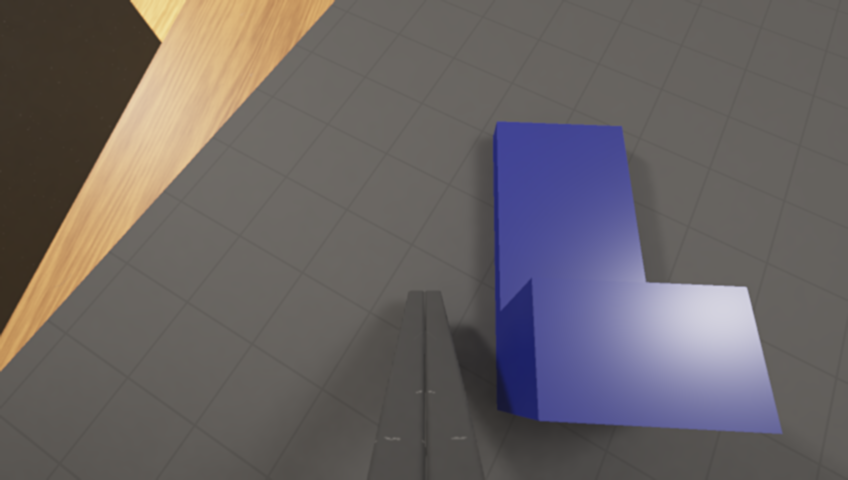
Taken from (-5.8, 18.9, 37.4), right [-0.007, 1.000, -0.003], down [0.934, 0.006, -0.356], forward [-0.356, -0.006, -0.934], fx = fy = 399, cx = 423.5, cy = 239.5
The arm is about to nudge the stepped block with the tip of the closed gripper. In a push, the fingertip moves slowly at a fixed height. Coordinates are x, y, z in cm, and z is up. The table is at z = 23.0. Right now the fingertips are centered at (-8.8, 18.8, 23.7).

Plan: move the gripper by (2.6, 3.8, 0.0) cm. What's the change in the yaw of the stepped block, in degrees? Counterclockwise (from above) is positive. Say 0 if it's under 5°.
23

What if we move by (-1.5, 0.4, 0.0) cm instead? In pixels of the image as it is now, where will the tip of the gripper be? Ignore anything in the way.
(436, 260)

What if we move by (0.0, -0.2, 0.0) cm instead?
(420, 300)
